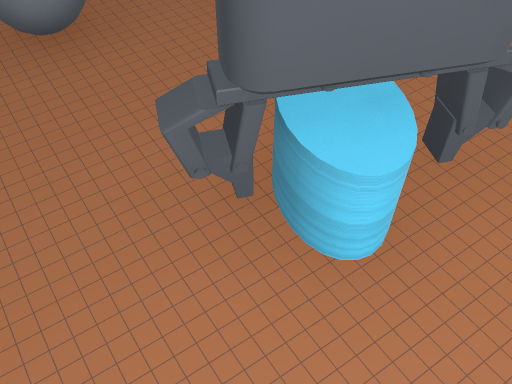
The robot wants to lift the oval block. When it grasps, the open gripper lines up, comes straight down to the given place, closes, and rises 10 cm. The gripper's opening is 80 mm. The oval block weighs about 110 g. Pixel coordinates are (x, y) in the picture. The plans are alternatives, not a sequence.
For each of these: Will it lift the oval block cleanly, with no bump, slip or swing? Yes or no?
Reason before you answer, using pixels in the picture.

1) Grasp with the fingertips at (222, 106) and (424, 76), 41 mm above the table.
Way in: clear.
The fingers overlap it by 4 mm from their tips.
Width at the pads: 44 mm
Once gripped, the pads press on it about 5° from head-on.
Weight: about 110 g
Center of mass: (335, 149), 13 mm horizontally from the middle of where it's gripped
The pads can hold that.
Answer: Yes

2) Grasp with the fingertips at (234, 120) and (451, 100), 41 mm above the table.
Way in: clear.
The fingers overlap it by 4 mm from their tips.
Width at the pads: 45 mm
Once gripped, the pads press on it head-on.
Weight: about 110 g
Center of mass: (335, 149), 1 mm horizontally from the middle of where it's gripped
The pads can hold that.
Answer: Yes

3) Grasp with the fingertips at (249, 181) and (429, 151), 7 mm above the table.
Way in: clear.
The fingers overlap it by 38 mm from their tips.
Width at the pads: 50 mm
Once gripped, the pads press on it about 10° from head-on.
Weight: about 110 g
Center of mass: (335, 149), 5 mm horizontally from the middle of where it's gripped
The pads can hold that.
Answer: Yes

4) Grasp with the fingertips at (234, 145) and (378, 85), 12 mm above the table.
Way in: clear.
The fingers overlap it by 33 mm from their tips.
They meet a corner or a slope.
That's too steep for friction to hold.
Answer: No

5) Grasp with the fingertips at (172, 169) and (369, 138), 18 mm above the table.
Way in: a finger hits the oval block at (403, 95).
Answer: No

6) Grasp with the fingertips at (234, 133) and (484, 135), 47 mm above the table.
Way in: clear.
Between the pads: nothing. They close 3 mm short of it.
Answer: No
